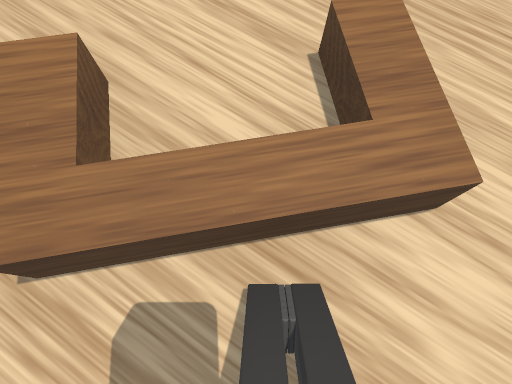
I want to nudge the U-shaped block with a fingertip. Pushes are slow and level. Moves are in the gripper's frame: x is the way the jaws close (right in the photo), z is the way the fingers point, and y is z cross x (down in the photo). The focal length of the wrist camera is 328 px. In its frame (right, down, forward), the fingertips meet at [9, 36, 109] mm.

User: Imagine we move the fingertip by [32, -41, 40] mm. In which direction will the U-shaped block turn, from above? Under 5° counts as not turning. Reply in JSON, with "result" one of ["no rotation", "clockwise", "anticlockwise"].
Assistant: {"result": "anticlockwise"}

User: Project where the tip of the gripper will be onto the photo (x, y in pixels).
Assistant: [360, 145]

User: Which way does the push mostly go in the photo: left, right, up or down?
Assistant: up

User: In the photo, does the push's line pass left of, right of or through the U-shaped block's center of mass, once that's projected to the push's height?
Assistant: Right of it
